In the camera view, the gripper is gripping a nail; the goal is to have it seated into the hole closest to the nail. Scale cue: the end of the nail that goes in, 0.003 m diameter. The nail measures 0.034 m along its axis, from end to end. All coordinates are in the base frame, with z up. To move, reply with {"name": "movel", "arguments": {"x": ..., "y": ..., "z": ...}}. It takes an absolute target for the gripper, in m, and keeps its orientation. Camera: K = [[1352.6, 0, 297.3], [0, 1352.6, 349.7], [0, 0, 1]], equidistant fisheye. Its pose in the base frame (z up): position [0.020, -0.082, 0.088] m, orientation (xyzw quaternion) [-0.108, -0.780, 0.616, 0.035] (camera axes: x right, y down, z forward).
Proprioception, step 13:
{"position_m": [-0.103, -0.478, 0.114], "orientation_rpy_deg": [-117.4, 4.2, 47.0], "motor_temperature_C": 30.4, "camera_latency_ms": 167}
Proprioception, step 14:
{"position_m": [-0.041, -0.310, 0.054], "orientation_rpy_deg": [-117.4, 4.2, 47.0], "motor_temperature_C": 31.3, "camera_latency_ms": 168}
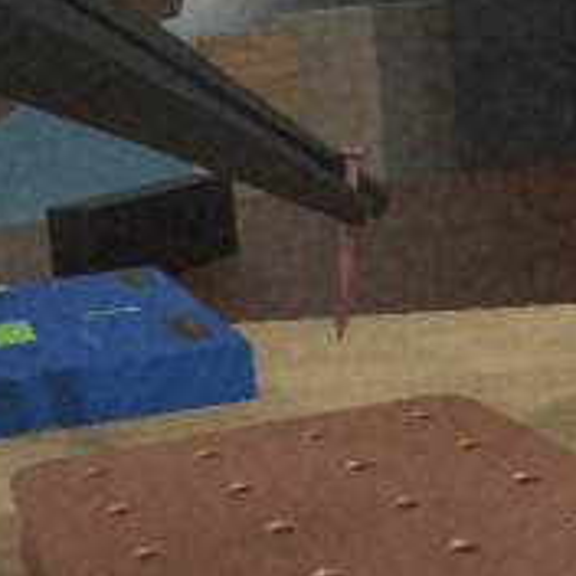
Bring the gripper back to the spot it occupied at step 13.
{"name": "movel", "arguments": {"x": -0.103, "y": -0.478, "z": 0.114}}
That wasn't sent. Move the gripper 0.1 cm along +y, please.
{"name": "movel", "arguments": {"x": -0.041, "y": -0.309, "z": 0.054}}
